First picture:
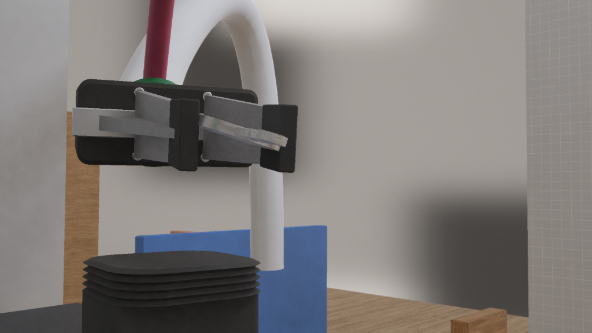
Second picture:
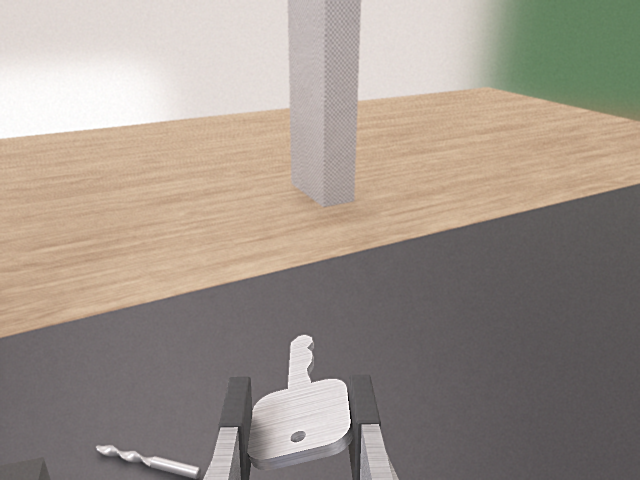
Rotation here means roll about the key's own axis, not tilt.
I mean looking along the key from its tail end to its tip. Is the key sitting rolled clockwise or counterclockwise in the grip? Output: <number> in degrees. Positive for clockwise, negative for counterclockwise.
-15.6
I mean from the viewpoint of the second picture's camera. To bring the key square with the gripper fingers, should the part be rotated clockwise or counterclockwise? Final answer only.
clockwise
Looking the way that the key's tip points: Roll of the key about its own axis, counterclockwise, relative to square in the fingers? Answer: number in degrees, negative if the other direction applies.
15.6
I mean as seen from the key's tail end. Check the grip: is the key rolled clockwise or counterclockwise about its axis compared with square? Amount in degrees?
counterclockwise, 15.6°
